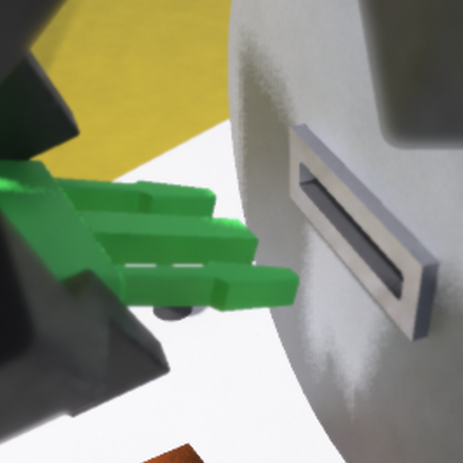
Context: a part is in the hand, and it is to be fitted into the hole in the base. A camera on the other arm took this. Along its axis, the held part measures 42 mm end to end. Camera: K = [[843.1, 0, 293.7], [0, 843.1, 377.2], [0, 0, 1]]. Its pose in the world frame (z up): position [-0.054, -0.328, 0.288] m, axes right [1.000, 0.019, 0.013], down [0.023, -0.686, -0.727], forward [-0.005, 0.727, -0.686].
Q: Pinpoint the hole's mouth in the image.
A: [346, 226]
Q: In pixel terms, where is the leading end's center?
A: [247, 242]
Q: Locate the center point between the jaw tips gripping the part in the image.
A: [70, 253]
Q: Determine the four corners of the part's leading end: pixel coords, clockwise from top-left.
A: [208, 187], [300, 278], [292, 307], [203, 213]
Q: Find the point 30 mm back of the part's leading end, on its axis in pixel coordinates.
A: [58, 235]
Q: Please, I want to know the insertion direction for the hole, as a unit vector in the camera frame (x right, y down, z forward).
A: [0.91, -0.27, 0.31]
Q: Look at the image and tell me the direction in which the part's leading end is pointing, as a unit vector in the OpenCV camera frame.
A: [0.85, -0.05, 0.52]
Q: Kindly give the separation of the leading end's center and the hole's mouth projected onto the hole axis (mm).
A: 19.4 mm
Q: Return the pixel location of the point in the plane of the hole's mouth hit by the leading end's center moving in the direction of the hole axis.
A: [355, 216]
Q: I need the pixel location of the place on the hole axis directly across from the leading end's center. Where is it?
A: [240, 252]
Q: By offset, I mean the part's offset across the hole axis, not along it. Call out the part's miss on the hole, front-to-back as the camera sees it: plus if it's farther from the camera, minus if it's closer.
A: -4.6 mm
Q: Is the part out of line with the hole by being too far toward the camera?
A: Yes
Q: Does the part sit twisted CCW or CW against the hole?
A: It sits twisted 5.9° CCW.
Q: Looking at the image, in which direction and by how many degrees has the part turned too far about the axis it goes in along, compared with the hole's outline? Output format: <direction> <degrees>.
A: counterclockwise 5.9
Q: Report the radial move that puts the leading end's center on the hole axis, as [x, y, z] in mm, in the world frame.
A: [-1.3, 2.7, -3.7]
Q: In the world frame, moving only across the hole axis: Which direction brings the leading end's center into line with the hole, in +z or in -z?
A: -z
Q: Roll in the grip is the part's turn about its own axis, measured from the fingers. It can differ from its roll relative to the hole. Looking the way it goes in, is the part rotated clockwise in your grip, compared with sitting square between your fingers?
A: No
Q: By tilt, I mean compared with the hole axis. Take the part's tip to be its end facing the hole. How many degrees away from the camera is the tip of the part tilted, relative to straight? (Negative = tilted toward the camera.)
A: 11.8°
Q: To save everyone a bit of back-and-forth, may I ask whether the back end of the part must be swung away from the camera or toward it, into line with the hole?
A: Away
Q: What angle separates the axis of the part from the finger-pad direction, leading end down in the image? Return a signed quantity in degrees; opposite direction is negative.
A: +5.4
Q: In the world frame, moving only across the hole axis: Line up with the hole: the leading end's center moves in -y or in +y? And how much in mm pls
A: +y, 2.7 mm
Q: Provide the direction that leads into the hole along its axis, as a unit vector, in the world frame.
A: [0.90, 0.43, 0.00]
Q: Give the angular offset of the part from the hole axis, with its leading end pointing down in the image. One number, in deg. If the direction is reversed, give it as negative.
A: +13.5
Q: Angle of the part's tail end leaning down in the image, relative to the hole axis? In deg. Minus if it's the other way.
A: -13.5
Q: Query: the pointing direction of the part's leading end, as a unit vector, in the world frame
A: [0.85, 0.43, -0.31]
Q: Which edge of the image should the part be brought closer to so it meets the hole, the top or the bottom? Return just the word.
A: bottom
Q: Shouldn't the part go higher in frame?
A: No
